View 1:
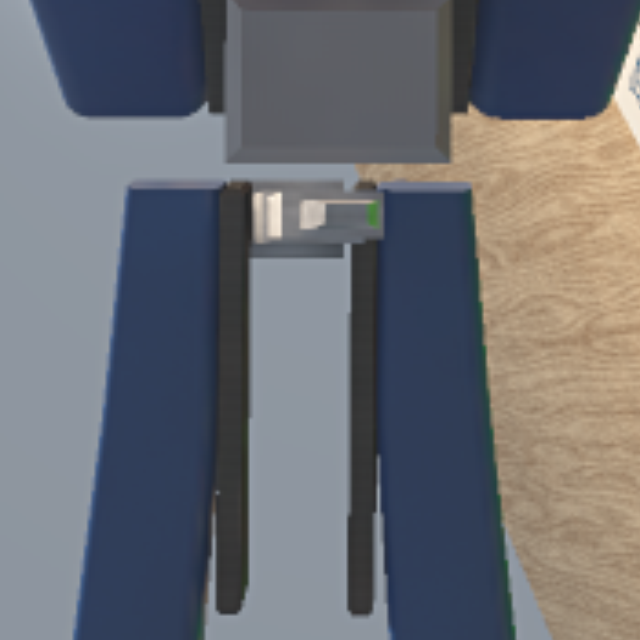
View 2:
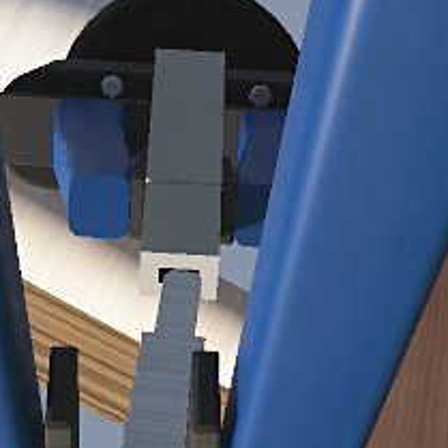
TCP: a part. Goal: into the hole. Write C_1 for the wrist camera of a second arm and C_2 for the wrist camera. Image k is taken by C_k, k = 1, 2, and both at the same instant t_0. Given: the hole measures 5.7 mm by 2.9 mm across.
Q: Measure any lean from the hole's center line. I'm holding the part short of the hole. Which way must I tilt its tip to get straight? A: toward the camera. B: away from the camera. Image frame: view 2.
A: A

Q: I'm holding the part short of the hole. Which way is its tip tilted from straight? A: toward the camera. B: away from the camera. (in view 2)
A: B

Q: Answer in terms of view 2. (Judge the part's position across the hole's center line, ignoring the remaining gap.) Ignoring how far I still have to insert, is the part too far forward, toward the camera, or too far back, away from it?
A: It's too far forward.

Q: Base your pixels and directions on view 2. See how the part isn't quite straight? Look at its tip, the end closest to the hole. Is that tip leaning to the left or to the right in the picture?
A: Right

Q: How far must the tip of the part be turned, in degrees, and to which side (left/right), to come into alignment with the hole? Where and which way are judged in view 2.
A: 4 degrees, left

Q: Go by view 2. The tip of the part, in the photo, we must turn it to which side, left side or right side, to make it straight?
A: left

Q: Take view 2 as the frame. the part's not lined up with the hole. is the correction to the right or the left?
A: to the left

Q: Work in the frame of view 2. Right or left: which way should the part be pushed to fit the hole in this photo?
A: It should be pushed to the left.

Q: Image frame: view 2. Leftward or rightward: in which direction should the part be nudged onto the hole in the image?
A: Leftward
